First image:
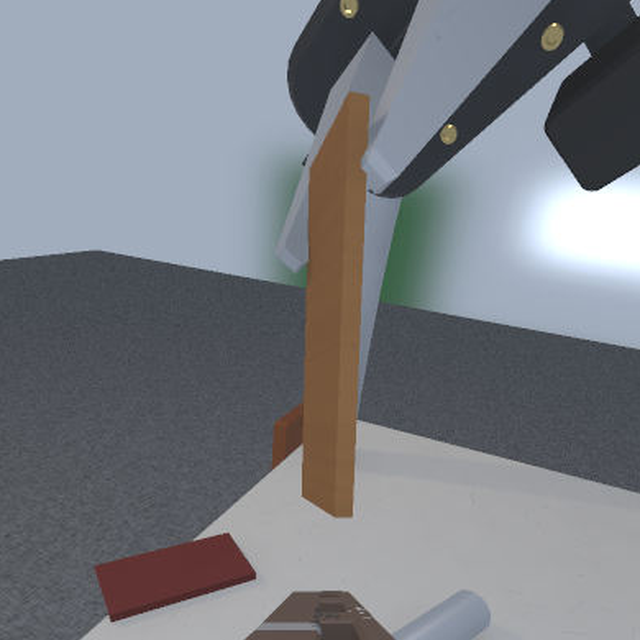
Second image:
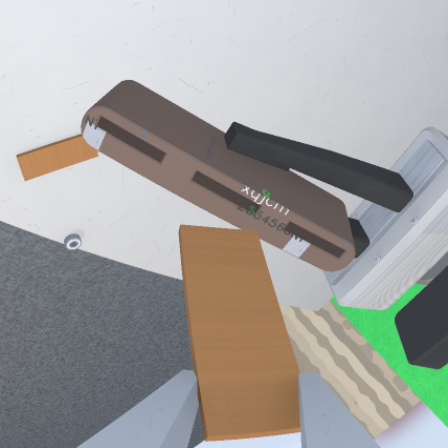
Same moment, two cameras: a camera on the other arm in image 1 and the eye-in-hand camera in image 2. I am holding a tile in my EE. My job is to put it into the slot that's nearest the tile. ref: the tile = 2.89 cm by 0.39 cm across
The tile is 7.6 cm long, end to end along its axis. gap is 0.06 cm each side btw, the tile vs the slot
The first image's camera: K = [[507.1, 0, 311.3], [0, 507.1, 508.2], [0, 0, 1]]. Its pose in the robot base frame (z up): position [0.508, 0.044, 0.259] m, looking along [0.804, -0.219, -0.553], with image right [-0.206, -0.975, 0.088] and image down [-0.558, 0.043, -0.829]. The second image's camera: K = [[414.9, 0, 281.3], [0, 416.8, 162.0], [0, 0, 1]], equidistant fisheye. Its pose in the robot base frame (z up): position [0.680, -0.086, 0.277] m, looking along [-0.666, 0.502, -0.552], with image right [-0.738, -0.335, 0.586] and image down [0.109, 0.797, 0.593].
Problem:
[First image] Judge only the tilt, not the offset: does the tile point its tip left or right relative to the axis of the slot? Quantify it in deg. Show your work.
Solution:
Tip at [324, 506]
50 mm back along its center line: [331, 272]
If it were straight, that would be at [325, 297]
The difference has a component of 6.3 px right
At about 4.45 px/mm, that's 6.3 / 4.45 = 1.4 mm
Its tail end leans asin(1.4 / 50) = 2° that way, so its tip points left
Final answer: left, 2 degrees
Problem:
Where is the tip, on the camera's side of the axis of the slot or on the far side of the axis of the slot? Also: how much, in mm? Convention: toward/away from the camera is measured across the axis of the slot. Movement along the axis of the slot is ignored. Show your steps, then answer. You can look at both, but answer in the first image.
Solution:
The first image: tip at [324, 506], slot at [332, 605]
The second image: tip at [218, 231], slot at [226, 194]
Let g be the gap along the axis, d the offset away from the first image's camera, and s the offset to the right in the first image
s ≈ -2.0 mm
In the first image it looks 22.2 mm out along the axis: 1.0 g + 0.08 d = 22.2
In the second image it looks -0.1 mm across the axis (right is positive): -0.94 d + 0.34 s = -0.1
Solving: g = 22.2 mm, d = -0.6 mm
Final answer: camera's side, 0.6 mm
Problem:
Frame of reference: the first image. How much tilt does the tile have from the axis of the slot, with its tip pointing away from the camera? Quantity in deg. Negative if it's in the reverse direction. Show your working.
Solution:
If it were straight, the tile would be seen about 97° from end-on
It's seen about 81° from end-on
Its tail end leans 97 - 81 = 16° towards the camera, so its tip points away from the camera
Final answer: 16
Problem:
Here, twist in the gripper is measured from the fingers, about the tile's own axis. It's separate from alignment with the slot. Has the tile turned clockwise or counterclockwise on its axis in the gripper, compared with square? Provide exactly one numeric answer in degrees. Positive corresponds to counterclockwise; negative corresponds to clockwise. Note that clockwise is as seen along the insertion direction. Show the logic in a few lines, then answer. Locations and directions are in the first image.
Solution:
Across its tip, its midline runs from [315, 506] to [332, 505]
Square in the fingers, that would run from [317, 506] to [331, 505]
So it's rolled about 18° clockwise
Final answer: -18
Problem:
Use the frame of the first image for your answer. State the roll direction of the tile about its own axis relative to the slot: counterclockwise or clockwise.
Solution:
counterclockwise
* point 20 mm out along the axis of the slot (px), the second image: [220, 223]
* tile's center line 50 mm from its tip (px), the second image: [242, 350]
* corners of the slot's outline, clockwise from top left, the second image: [196, 171], [261, 206], [254, 215], [191, 180]
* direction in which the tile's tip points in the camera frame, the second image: [-0.24, -0.56, 0.79]
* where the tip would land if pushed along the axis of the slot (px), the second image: [225, 198]
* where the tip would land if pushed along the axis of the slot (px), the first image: [323, 605]
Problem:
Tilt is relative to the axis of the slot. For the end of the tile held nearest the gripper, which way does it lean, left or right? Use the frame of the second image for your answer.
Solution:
right
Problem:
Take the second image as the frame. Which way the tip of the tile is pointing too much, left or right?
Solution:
It points too much to the left.
